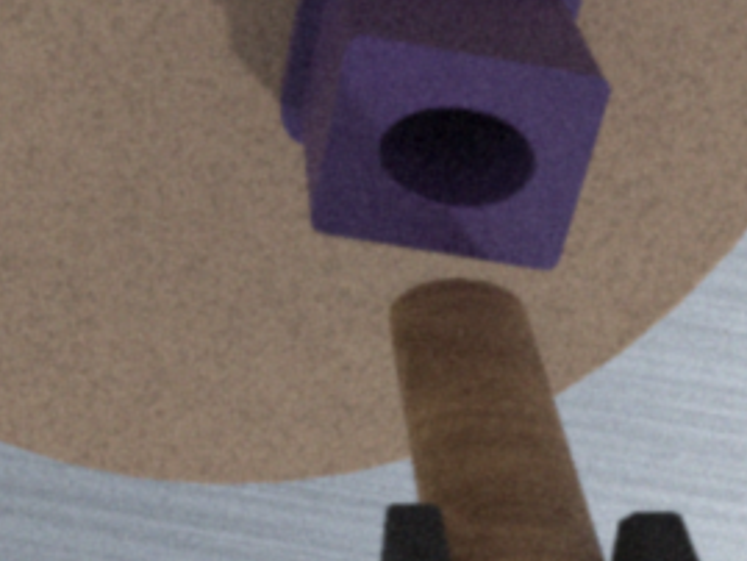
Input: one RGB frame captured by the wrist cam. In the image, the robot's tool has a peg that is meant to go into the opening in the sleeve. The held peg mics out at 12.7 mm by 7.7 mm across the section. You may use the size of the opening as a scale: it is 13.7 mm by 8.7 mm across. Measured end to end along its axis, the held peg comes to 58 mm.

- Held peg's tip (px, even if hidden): (456, 314)
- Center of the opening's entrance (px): (457, 157)
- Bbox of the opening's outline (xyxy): [378, 107, 535, 206]
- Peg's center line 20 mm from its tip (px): (482, 422)
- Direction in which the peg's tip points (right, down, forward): [0.01, -0.57, 0.82]

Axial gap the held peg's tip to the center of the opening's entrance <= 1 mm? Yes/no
Yes
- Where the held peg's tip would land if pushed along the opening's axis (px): (456, 313)
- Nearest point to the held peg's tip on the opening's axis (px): (457, 158)
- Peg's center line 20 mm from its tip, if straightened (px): (482, 421)

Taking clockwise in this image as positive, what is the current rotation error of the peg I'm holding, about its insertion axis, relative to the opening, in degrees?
-8°

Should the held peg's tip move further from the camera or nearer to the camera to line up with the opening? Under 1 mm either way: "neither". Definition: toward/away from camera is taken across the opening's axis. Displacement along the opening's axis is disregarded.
Nearer

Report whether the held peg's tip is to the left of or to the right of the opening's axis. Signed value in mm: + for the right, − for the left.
-3.4

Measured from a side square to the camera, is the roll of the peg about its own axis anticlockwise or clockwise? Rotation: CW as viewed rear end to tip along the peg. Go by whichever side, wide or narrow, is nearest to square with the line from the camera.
Clockwise
